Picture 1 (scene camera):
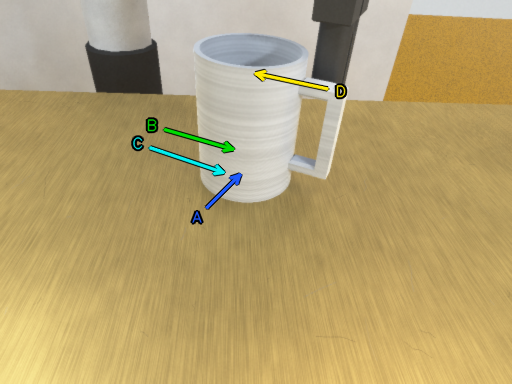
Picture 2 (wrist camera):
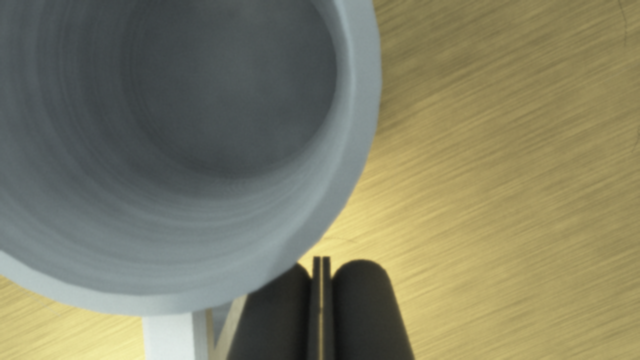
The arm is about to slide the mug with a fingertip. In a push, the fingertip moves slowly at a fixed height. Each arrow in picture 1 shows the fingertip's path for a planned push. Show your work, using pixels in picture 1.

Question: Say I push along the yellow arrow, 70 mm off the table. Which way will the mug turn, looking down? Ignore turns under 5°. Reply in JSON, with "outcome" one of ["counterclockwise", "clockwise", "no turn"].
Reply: Center of mass: [256, 128]
Path: [327, 88] to [256, 73]
Looking along the push, its line passes 28 mm right of the center of mass.
Pushing on the right turns it counterclockwise.
Answer: {"outcome": "counterclockwise"}
